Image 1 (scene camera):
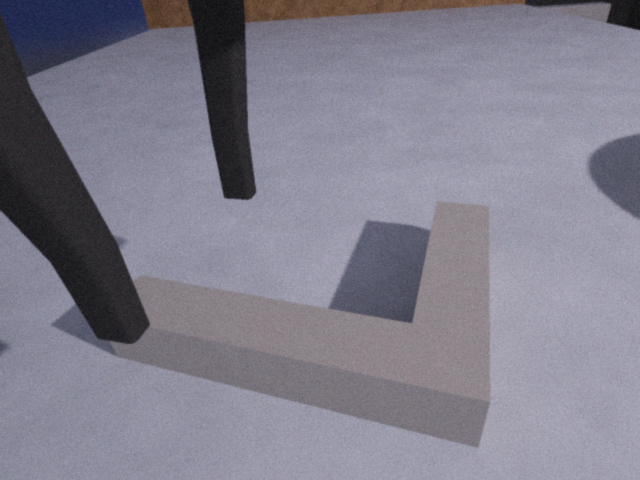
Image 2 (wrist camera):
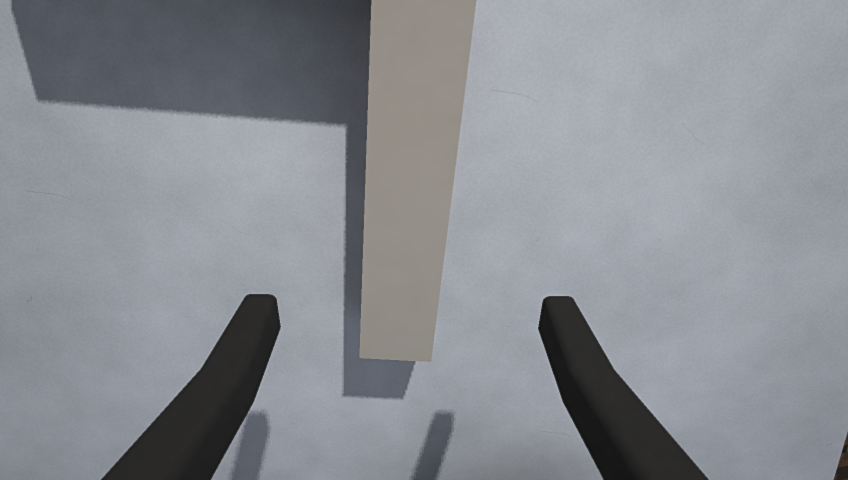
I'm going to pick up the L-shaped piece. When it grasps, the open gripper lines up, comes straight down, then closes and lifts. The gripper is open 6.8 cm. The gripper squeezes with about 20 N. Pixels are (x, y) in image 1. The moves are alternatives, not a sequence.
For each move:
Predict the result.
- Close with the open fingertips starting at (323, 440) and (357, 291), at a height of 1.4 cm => It's held firmly, and lifts cleanly.
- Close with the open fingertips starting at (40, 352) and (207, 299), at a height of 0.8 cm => It slips out as the fingers close.
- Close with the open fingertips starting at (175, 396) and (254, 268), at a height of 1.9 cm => It's held firmly, and lifts cleanly.
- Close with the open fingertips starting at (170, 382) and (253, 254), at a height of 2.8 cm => The fingers miss it, and close on air.
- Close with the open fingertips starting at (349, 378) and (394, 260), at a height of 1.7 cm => A finger hits the L-shaped piece on the way in.
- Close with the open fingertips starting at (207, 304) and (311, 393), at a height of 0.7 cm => A finger hits the L-shaped piece on the way in.
